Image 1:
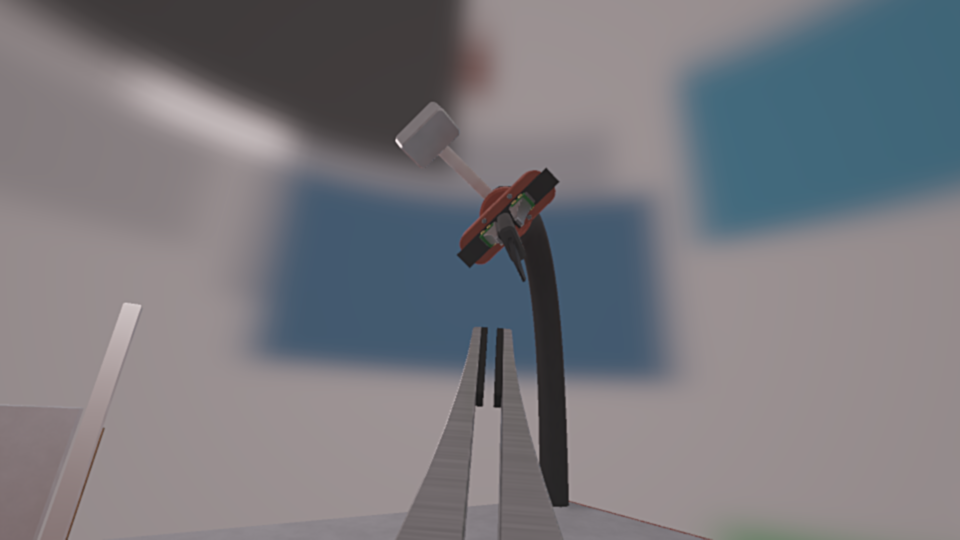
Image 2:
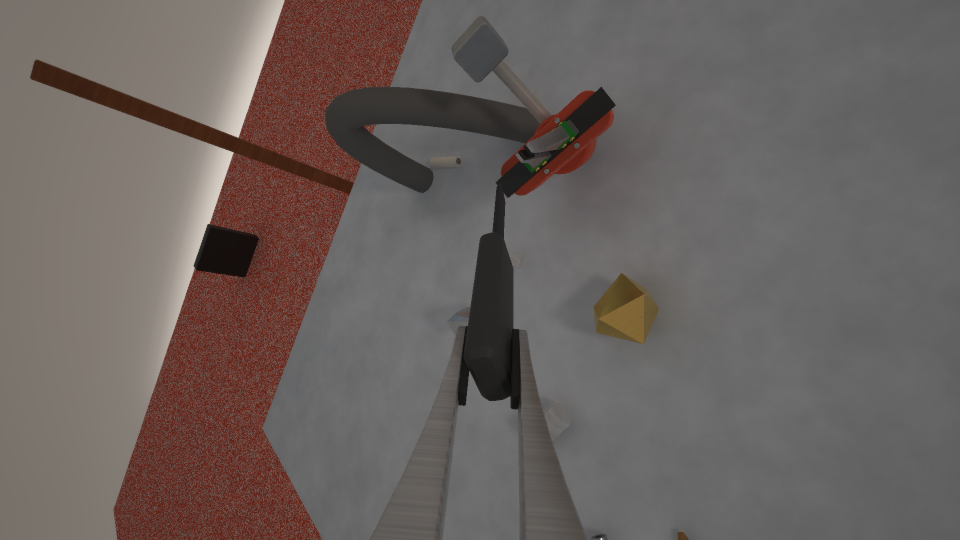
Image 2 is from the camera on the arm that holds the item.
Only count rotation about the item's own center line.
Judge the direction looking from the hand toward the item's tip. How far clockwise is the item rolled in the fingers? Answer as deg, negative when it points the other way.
-19
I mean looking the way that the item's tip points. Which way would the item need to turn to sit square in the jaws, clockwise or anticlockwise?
Clockwise
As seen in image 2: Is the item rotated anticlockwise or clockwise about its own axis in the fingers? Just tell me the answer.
Anticlockwise
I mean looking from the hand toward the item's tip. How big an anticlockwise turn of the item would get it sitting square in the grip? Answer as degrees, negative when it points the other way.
-19
